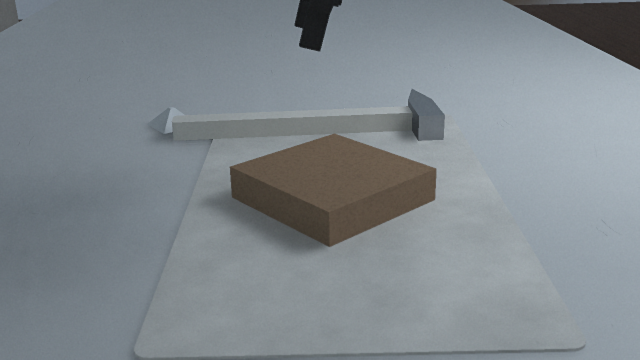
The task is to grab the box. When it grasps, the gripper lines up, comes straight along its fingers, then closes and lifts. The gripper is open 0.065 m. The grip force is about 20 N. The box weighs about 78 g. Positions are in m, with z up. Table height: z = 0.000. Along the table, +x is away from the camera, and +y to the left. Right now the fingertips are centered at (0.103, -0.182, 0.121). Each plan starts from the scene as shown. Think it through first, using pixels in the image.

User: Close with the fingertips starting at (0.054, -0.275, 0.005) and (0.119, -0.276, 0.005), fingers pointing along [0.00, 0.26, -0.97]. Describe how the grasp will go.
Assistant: Open fingertips: (439, 210) and (426, 176)
Their height above the table: 0.005 m
Way in: clear.
The fingers overlap it by 0.020 m from their tips.
They meet a corner or a slope.
That's too steep for friction to hold.
Answer: It slips out as the fingers close.

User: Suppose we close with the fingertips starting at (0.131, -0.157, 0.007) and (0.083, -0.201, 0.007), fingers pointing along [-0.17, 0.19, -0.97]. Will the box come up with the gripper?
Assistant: Open fingertips: (280, 170) and (334, 193)
Their height above the table: 0.007 m
Way in: a finger hits the box at (352, 168).
Answer: No

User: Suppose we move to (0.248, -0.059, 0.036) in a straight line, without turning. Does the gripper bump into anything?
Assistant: Path of the gripper's tip: (306, 37) to (181, 98)
Height above the table: 0.121 m to 0.036 m
Nothing is in the way.
Answer: No.
